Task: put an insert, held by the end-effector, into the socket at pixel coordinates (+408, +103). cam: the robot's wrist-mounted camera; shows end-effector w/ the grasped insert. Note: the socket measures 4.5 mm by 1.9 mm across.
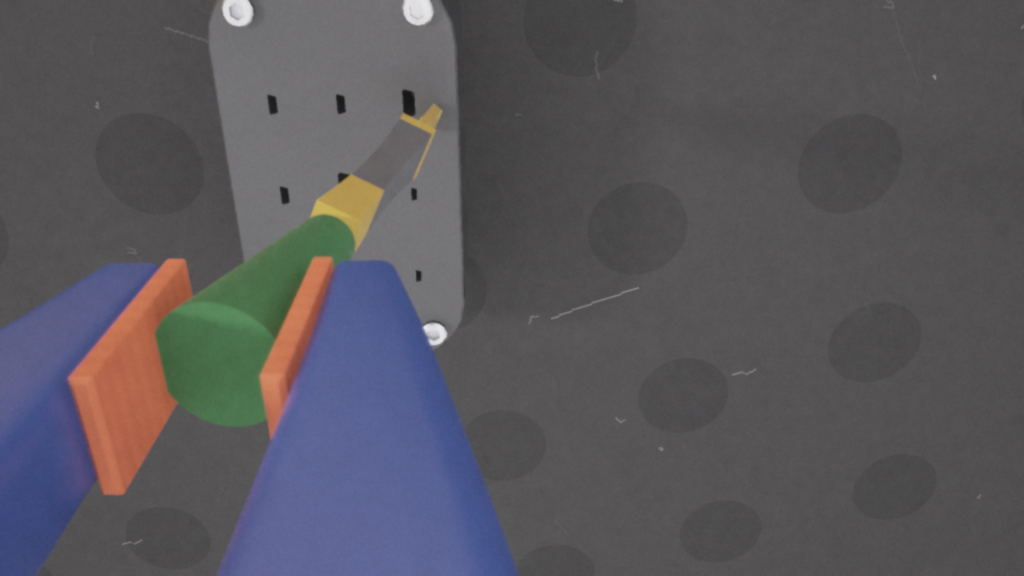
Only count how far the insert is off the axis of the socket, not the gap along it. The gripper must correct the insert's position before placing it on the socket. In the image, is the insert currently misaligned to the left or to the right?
To the right
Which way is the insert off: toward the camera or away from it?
Away from the camera, 0.8 mm.
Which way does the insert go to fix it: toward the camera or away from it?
Toward the camera, 0.8 mm.
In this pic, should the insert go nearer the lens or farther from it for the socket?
Nearer
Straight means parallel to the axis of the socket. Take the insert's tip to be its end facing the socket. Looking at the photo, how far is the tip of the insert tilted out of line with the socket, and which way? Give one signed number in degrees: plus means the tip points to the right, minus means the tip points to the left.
9°
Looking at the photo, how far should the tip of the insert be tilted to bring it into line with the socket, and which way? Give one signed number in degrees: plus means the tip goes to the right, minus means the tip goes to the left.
-9°
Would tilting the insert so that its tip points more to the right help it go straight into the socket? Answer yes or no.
no
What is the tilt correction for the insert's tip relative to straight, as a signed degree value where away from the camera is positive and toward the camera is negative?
+3°
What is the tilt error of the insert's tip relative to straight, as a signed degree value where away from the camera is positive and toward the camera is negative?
-3°
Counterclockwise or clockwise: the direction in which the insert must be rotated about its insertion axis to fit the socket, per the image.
counterclockwise
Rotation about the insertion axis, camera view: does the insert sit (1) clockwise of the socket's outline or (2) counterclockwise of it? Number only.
1
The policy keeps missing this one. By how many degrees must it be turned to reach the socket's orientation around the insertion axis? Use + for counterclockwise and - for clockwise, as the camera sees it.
25°
